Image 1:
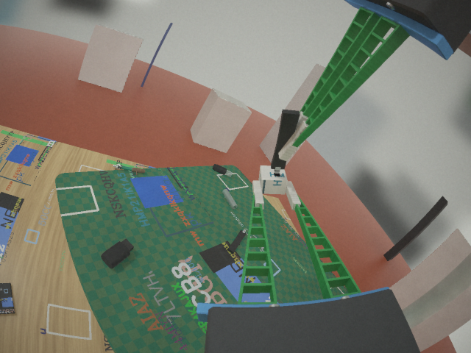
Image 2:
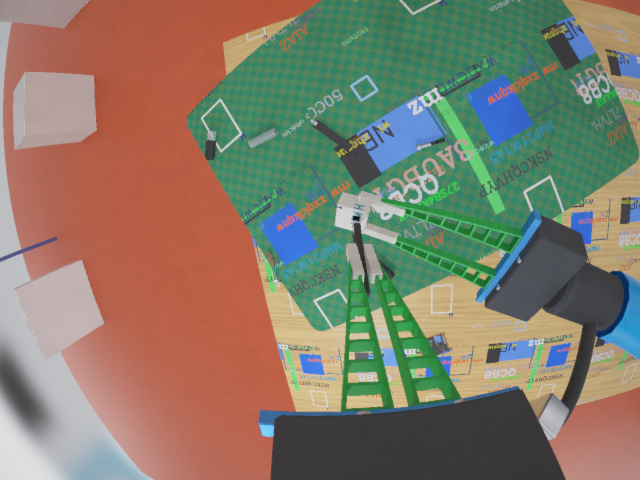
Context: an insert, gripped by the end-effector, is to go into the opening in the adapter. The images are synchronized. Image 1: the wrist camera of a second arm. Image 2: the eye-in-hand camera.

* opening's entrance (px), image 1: [277, 174]
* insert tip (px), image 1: [276, 172]
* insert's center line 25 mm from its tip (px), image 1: [281, 153]
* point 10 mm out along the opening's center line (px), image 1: [278, 164]
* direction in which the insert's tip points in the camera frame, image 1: [-0.02, 0.61, 0.79]
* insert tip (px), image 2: [355, 221]
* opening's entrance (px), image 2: [356, 218]
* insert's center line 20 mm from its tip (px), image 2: [357, 241]
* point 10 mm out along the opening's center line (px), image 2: [352, 227]
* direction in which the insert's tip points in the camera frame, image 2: [-0.01, -0.74, 0.67]
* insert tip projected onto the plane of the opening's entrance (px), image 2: [355, 219]
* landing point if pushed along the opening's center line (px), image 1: [275, 174]

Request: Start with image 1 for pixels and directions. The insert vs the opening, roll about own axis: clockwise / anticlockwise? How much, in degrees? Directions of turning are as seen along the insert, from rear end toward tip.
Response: Can't tell exactly from this view: probably between 29.0 degrees clockwise and 17.0 degrees anticlockwise. A closer look or another angle would help.

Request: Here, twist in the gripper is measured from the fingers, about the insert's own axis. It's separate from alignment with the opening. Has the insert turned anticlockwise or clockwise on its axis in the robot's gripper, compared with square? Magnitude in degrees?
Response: Unclear from this view: somewhere between 35.0 degrees clockwise and 11.0 degrees anticlockwise. A closer look or another angle would help.

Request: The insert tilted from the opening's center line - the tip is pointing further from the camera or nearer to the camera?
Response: further

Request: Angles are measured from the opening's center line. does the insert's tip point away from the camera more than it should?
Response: yes

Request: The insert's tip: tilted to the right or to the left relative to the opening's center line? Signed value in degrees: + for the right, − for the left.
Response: -4.3

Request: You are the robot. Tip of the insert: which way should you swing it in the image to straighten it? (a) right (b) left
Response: a
